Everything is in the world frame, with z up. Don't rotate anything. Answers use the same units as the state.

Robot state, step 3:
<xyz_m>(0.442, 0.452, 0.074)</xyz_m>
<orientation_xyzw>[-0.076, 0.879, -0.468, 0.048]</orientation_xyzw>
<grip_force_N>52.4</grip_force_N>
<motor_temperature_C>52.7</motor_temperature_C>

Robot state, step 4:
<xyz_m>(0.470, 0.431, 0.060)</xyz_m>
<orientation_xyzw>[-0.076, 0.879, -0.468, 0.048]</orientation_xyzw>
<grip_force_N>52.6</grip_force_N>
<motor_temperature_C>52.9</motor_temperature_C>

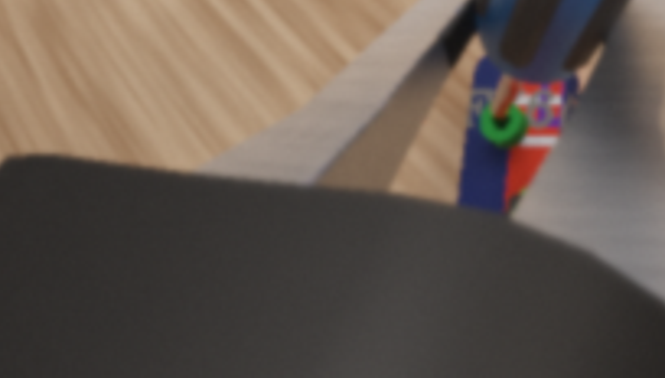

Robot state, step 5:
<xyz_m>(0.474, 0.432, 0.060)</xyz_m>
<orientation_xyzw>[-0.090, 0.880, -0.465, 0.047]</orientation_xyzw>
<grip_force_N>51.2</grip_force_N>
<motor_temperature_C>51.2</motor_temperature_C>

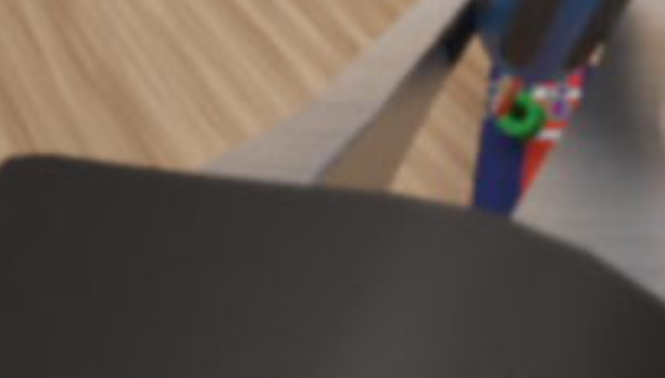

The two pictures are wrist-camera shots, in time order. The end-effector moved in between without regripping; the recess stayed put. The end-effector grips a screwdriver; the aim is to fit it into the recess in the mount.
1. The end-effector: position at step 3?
(0.442, 0.452, 0.074)
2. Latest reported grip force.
51.2 N
